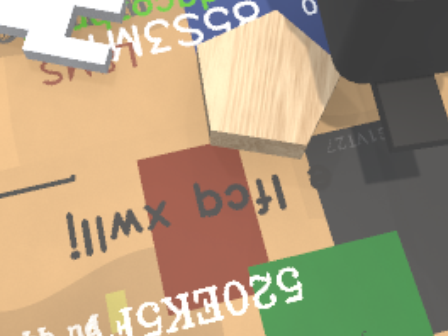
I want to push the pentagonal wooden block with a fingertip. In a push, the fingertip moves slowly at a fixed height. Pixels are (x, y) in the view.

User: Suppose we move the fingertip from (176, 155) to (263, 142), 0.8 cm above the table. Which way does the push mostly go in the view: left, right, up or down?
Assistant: right

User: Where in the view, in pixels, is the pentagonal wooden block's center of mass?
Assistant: (265, 86)

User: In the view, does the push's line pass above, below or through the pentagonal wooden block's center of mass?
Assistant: Below it

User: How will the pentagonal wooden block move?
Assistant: It slides, and turns counterclockwise by about 30° (seen from above).
